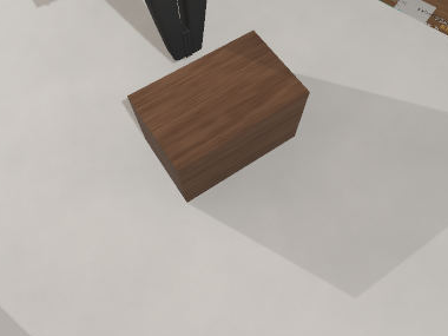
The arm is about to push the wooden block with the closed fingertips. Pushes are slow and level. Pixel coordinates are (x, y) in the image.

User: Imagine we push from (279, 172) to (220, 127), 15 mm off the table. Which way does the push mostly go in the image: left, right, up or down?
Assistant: left

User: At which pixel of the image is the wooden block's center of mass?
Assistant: (219, 118)

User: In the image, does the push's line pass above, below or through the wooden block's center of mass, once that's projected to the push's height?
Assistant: Through it

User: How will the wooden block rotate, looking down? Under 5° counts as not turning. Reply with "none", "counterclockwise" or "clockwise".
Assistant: none
